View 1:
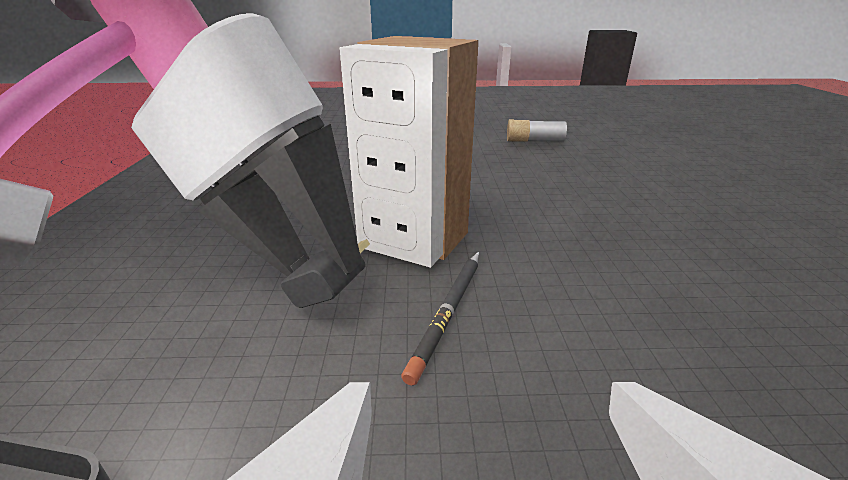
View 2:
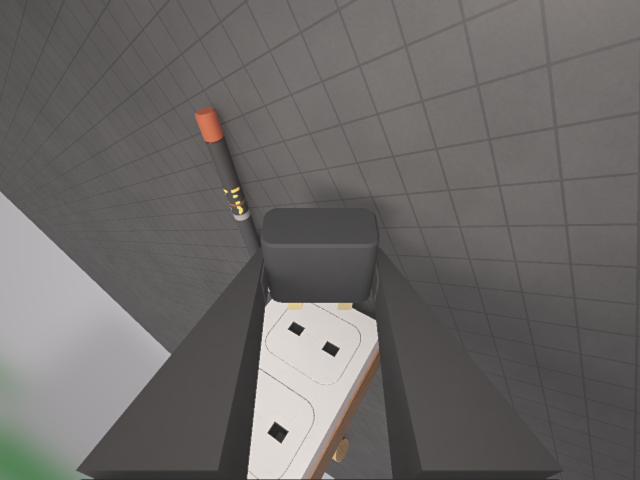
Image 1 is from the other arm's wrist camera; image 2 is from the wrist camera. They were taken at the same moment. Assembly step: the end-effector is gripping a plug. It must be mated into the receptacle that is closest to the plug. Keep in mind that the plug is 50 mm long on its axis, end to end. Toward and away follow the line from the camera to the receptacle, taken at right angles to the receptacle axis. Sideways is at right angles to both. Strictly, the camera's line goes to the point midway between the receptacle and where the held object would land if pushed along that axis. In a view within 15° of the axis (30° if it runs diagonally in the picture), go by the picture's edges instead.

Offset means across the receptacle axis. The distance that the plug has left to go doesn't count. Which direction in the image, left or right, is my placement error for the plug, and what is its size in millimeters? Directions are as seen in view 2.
Right, 4.6 mm
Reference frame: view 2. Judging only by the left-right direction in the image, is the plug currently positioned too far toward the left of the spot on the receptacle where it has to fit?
No
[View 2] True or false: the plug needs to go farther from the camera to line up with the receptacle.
True
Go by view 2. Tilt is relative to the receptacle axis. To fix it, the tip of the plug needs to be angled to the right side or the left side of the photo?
It needs to be angled to the right side.
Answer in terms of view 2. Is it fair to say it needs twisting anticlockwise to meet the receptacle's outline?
No
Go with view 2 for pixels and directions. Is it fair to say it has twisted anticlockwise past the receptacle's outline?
Yes
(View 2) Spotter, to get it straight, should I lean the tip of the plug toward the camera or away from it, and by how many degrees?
Away from the camera, 3°
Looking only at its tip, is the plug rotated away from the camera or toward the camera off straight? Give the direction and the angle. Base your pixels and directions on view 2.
Toward the camera, 3°
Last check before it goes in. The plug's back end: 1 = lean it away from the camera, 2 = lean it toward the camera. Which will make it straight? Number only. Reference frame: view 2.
2
